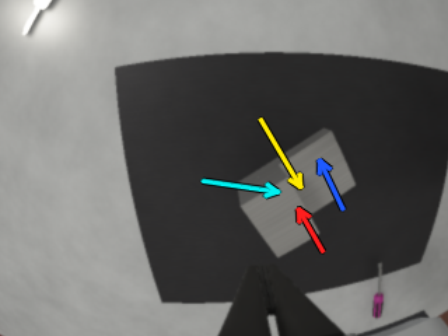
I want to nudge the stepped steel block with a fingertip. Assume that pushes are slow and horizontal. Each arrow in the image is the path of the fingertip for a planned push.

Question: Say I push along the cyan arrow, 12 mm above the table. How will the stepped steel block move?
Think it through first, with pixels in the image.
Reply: The push goes from (203, 181) to (277, 191).
In the image, it goes mostly right.
The center of mass is at (290, 195).
The push's line passes through the center of mass.
Pushing right, through the center of mass, slides it with almost no turn.
Answer: It slides along with almost no turn.
